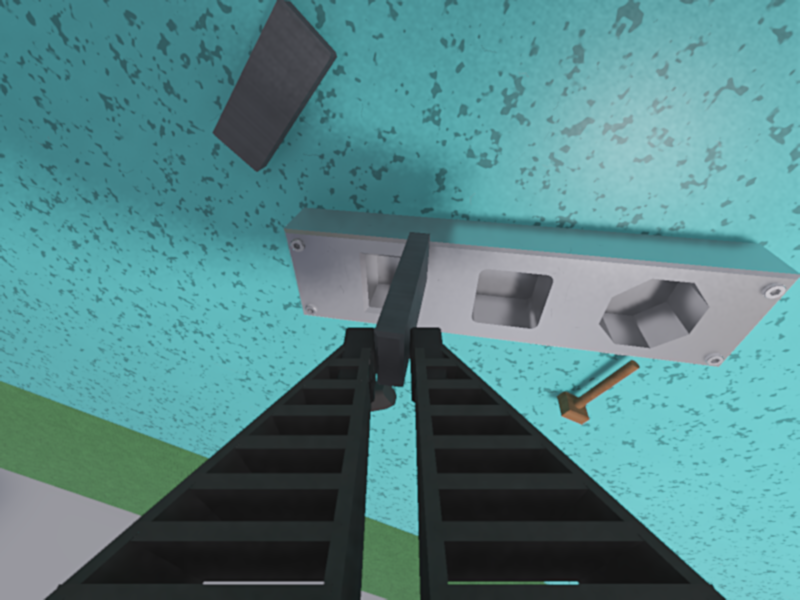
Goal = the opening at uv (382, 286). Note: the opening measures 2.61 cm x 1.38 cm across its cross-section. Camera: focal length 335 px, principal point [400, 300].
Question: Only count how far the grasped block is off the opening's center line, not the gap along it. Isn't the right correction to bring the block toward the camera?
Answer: No
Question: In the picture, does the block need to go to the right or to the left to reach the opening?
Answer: It needs to go to the left.
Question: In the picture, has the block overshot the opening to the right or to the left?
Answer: It has overshot to the right.
